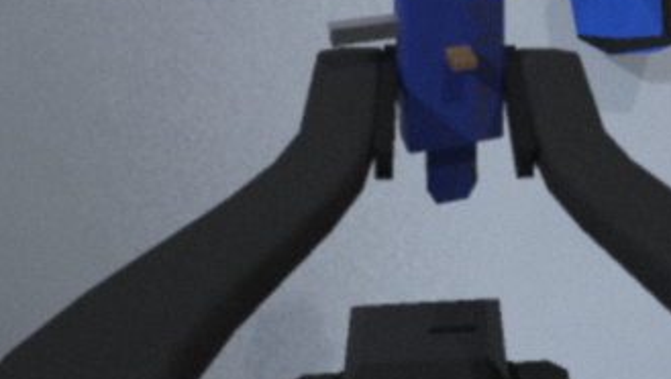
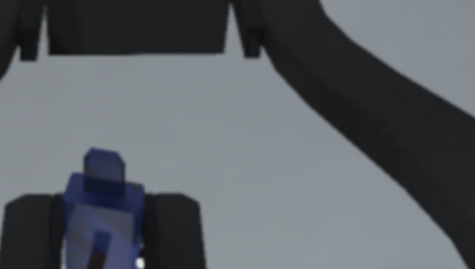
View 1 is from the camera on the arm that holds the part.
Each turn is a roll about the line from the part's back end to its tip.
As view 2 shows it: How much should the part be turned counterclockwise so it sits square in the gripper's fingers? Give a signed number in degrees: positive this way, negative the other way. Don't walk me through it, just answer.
14
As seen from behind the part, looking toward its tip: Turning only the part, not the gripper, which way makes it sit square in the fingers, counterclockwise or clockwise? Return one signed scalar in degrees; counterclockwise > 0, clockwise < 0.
-14
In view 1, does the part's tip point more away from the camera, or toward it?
away
